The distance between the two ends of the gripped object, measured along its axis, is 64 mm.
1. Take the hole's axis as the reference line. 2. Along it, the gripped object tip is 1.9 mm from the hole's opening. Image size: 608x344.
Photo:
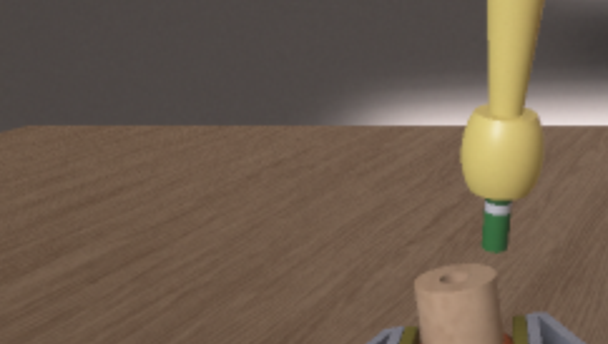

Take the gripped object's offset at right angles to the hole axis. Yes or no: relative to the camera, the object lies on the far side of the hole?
Yes
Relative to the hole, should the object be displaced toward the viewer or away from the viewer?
Toward the viewer
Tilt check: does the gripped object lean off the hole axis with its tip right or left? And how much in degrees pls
10.6° left
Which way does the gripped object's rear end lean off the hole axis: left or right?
Right
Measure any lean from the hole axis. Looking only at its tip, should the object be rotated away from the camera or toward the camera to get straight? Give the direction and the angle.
Toward the camera, 8.1°
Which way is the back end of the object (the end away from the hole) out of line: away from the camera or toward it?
Toward it
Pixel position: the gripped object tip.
(494, 247)
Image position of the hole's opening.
(455, 277)
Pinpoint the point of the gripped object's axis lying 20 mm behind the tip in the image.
(504, 130)
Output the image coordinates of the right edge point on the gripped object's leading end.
(507, 248)
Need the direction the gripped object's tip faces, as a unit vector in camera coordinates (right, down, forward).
[-0.07, 0.92, 0.38]
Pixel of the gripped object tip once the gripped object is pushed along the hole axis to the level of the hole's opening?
(495, 258)
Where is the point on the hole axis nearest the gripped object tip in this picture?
(453, 266)
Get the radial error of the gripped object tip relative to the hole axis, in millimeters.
9.8
